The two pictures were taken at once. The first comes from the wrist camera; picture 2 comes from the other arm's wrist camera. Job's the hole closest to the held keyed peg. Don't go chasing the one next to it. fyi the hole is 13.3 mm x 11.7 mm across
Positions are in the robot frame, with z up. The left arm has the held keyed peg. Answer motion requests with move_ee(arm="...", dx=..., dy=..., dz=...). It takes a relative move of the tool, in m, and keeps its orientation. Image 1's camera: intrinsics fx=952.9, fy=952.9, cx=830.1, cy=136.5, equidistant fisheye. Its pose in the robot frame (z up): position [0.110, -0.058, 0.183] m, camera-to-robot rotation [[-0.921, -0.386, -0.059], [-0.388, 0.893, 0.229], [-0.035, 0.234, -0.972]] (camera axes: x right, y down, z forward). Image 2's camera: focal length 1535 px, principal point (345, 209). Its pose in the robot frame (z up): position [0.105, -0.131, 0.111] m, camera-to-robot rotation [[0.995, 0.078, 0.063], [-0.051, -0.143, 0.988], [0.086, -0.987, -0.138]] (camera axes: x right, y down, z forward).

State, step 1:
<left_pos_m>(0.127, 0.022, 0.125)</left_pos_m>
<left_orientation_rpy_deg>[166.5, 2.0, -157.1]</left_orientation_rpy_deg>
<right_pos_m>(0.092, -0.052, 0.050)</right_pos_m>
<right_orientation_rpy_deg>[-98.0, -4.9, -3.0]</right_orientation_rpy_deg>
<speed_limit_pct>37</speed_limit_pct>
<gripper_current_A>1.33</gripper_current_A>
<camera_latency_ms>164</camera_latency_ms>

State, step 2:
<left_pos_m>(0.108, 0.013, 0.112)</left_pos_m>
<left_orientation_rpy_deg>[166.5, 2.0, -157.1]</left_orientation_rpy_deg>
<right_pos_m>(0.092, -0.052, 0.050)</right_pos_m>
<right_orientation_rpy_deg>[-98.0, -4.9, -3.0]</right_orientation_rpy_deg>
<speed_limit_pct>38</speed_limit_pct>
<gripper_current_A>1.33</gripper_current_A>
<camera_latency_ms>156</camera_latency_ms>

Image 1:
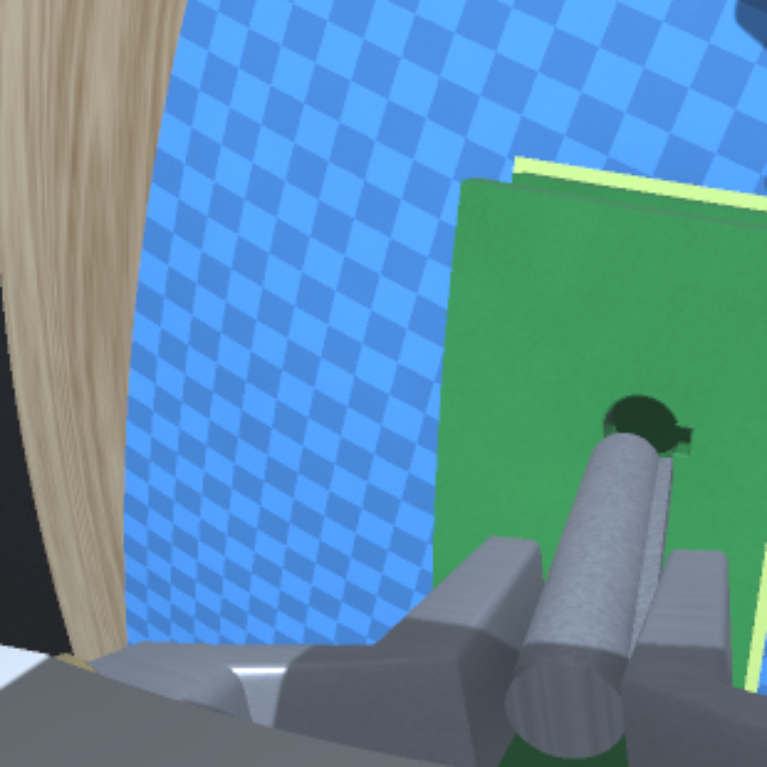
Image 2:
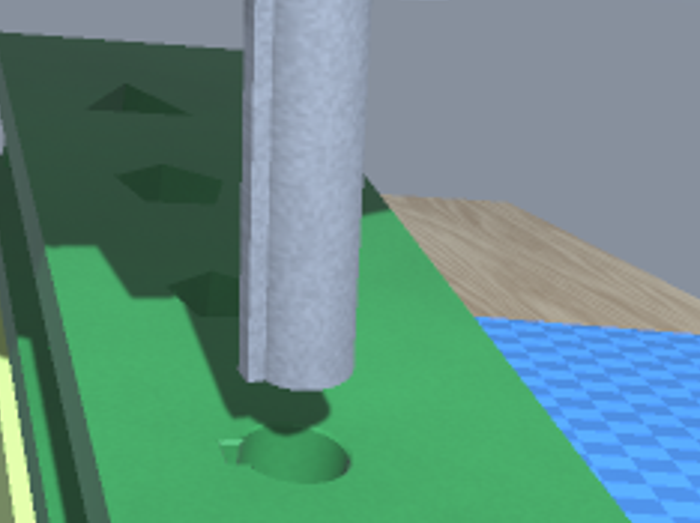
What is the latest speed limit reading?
38%
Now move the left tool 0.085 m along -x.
move_ee(arm="left", dx=-0.085, dy=0.000, dz=0.000)
